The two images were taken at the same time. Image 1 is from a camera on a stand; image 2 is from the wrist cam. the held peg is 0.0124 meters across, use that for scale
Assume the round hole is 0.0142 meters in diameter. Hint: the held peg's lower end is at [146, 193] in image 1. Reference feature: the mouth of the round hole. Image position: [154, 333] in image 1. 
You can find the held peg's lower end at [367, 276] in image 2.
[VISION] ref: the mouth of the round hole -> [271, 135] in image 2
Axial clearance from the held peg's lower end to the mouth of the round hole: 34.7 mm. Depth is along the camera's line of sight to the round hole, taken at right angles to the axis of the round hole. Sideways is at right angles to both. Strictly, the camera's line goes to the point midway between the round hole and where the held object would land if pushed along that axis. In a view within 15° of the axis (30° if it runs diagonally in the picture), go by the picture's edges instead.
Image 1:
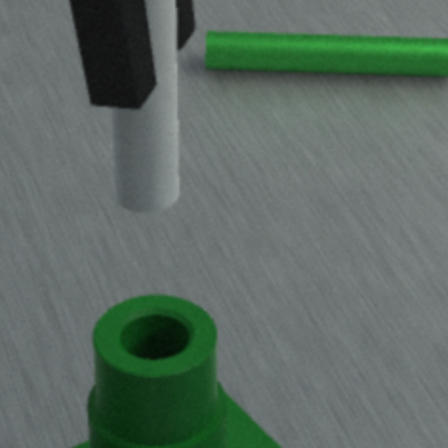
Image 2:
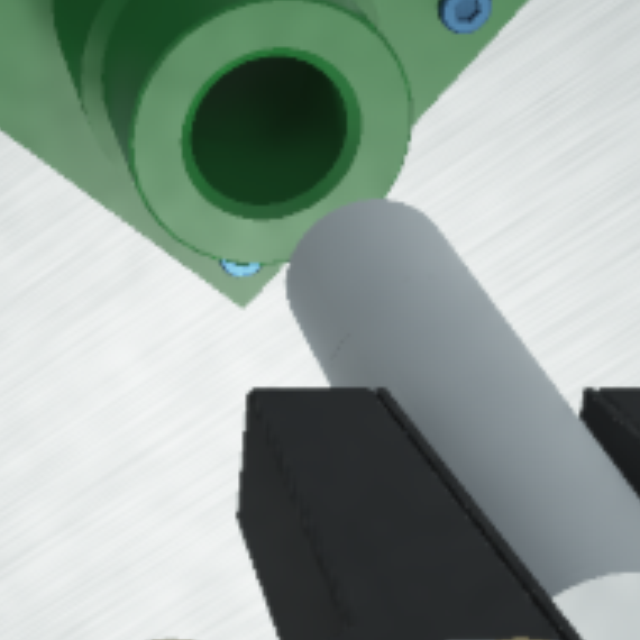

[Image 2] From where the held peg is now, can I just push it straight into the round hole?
No. Move the held peg 0.7 mm left. Then guide it straight in.

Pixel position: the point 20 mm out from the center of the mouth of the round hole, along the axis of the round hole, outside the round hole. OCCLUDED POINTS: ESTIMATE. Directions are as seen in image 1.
[152, 256]

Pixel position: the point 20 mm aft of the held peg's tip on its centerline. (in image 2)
[440, 392]

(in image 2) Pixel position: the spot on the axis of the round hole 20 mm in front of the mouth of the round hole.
[320, 216]

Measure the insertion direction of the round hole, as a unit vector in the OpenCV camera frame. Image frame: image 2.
[0.00, -0.47, 0.88]

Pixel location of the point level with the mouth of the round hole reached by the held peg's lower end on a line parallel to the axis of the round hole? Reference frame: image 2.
[274, 126]

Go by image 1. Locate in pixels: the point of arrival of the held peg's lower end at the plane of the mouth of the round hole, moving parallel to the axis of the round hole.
[151, 331]

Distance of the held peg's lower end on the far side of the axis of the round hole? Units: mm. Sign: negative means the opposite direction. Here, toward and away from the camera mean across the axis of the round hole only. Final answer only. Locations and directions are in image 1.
0.5
